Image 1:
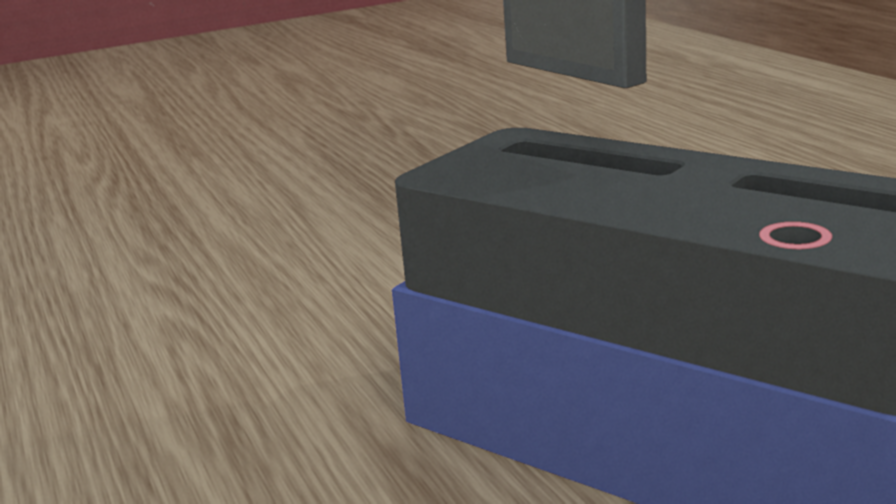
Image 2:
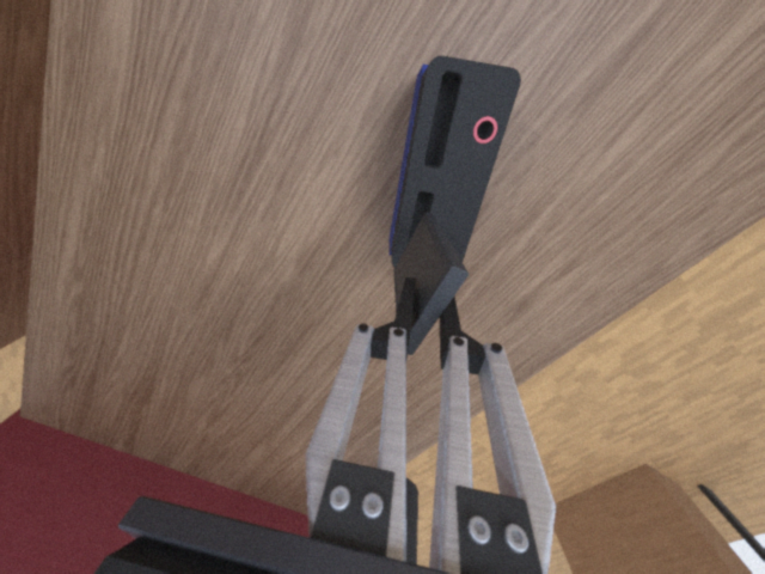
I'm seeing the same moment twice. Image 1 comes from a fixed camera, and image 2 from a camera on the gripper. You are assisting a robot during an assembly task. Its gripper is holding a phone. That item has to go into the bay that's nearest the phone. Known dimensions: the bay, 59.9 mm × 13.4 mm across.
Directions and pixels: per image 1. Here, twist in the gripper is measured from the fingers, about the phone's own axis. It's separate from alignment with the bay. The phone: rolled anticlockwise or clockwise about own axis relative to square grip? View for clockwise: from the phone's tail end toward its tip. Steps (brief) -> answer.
Across its tip, its midline runs from (562, 74) to (582, 69)
Square in the fingers, that would run from (566, 75) to (579, 68)
So it's rolled about 21° clockwise
=> clockwise

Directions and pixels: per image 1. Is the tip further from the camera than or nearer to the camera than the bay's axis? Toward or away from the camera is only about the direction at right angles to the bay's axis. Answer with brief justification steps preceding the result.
Image 1: tip at (572, 72), bay at (588, 155)
Image 2: tip at (413, 245), bay at (418, 227)
Let g be the gap along the axis, d the offset away from image 1's camera, and s the offset to the right in image 1
s ≈ -3.7 mm
In image 1 it looks 25.9 mm out along the axis: 0.95 g + 0.31 d = 25.9
In image 2 it looks -8.8 mm across the axis (right is positive): -1.0 d - 0.02 s = -8.8
Solving: g = 24.4 mm, d = 8.9 mm
=> further

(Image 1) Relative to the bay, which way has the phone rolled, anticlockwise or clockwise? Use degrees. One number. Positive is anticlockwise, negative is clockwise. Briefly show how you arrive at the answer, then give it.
Across its tip, its midline runs from (562, 74) to (582, 69)
Matched to the bay, that would run from (565, 75) to (580, 69)
So it's rolled about 16° clockwise
=> -16

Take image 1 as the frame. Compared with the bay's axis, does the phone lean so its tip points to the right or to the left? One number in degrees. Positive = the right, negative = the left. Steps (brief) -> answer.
Tip at (572, 72)
20 mm back along its center line: (570, 6)
If it were straight, that would be at (570, 6)
The difference has a component of 0.0 px to the right
At about 3.35 px/mm, that's 0.0 / 3.35 = 0.0 mm
Its tail end leans asin(0.0 / 20) = 0° that way
=> 0
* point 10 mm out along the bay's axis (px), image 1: (587, 124)
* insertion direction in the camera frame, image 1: [0.08, 0.92, 0.38]
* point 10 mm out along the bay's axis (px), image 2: (419, 231)
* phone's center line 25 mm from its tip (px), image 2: (416, 257)
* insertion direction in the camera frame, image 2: [0.03, -0.49, 0.87]
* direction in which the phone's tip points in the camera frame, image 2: [0.03, -0.49, 0.87]
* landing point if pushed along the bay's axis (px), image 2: (410, 235)
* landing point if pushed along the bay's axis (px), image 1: (575, 147)

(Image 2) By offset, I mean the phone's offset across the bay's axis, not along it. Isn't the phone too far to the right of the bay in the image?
No
